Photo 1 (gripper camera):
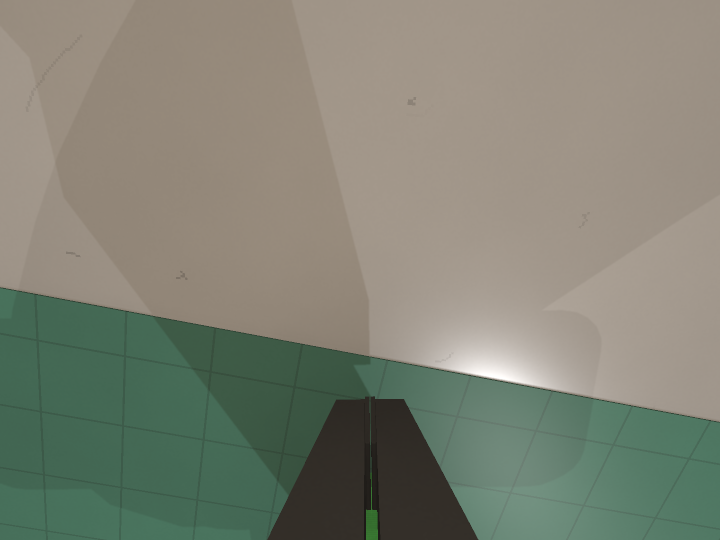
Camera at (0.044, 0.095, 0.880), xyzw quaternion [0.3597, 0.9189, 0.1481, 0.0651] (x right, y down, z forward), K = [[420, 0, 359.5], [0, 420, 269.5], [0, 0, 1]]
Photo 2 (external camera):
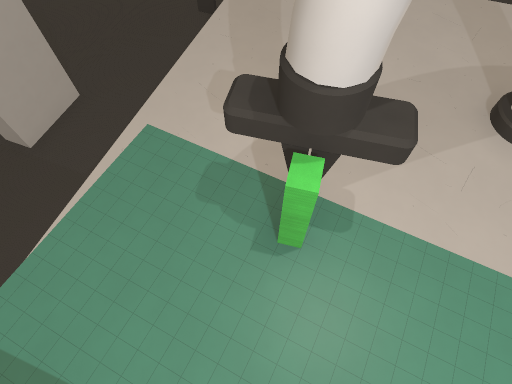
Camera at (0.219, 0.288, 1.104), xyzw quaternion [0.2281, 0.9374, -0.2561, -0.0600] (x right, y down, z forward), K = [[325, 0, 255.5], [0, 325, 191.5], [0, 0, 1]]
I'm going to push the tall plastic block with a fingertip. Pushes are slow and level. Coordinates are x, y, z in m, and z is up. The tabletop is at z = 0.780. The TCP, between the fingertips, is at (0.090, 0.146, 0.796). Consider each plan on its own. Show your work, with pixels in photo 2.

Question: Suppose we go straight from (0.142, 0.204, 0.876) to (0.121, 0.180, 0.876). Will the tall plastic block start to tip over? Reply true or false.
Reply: Center of mass: (297, 206)
Path: (295, 219) to (302, 185)
The push is 0.096 m up, and the edge of the base is 0.016 m past the center of mass.
Tipping takes table friction over about 0.2, and most tables have more.
Answer: true

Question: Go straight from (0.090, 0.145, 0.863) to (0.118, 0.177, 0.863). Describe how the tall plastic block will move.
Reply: Center of mass: (297, 206)
Path: (310, 151) to (301, 189)
The push is 0.083 m up, and the edge of the base is 0.016 m past the center of mass.
Tipping takes table friction over about 0.2, and most tables have more.
Answer: It starts to tip over.
